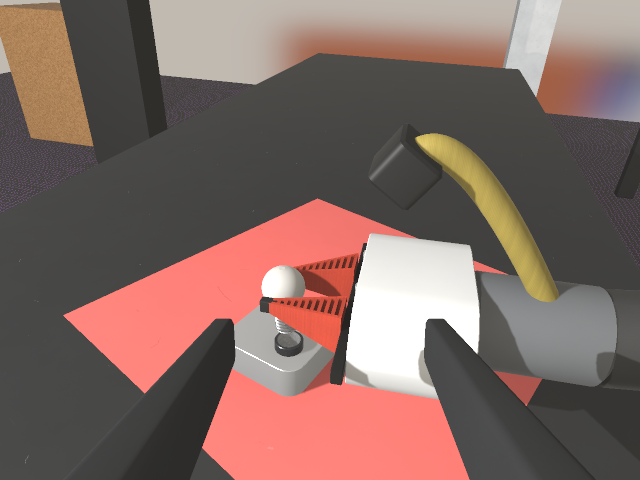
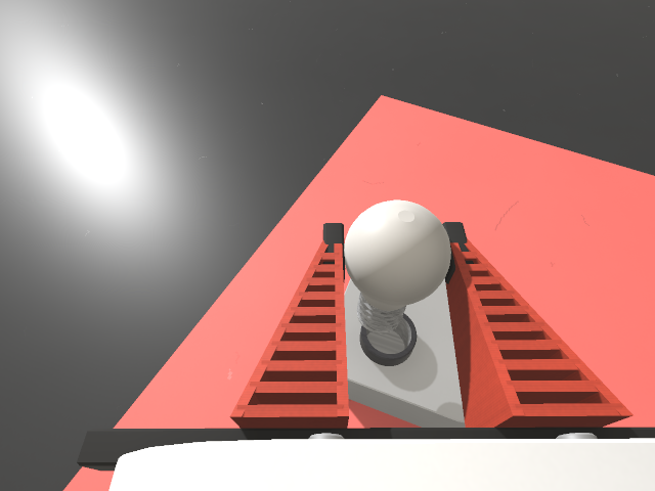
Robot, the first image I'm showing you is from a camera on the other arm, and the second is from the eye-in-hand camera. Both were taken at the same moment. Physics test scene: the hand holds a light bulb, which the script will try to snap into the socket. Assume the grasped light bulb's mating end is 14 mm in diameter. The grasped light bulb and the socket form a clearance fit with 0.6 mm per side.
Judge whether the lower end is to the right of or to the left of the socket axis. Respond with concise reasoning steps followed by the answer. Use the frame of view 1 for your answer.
Lower end at (287, 327), socket at (288, 339)
Gap along the axis ≈ 13.9 mm
Pushed straight in, it lands at (287, 344)
Its miss has a component of 1.8 px left
Scale that way ≈ 1.55 px/mm
Offset = 1.8 / 1.55 = 1.2 mm
=> Left
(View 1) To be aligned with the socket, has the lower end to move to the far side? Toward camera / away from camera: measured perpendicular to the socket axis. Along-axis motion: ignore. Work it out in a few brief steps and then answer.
View 1: lower end at (287, 327), socket at (288, 339)
View 2: lower end at (378, 314), socket at (388, 332)
Let g be the gap along the axis, d the offset away from view 1's camera, and s the offset to the right in view 1
s ≈ -1.2 mm
In view 1 it looks 7.1 mm out along the axis: 0.74 g + 0.67 d = 7.1
In view 2 it looks -4.5 mm across the axis (right is positive): 0.8 d + 0.6 s = -4.5
Solving: g = 13.9 mm, d = -4.7 mm
=> Yes
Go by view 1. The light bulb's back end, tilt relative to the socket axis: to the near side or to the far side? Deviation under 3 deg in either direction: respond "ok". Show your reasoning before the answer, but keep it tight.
If it were straight, the light bulb would be seen about 49° from end-on
It's seen about 53° from end-on
Its back end leans 53 - 49 = 4° to the far side, so its lower end points to the near side
=> Far side
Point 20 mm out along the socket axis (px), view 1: (288, 315)
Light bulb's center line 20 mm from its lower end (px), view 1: (284, 301)
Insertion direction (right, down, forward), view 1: [-0.04, 0.86, 0.51]
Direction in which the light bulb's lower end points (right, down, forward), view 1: [0.03, 0.89, 0.46]
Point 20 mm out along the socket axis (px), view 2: (397, 304)
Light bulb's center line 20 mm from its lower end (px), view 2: (389, 276)
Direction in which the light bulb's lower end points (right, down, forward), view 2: [-0.04, 0.65, 0.76]
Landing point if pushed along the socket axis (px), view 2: (374, 332)
